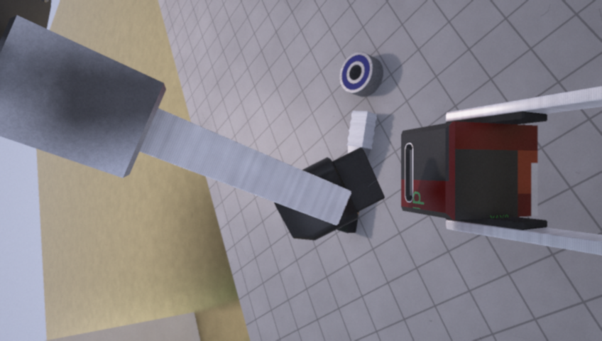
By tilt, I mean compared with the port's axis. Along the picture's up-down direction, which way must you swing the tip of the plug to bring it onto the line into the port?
Downward

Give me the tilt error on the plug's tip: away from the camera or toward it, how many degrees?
Toward the camera, 19°
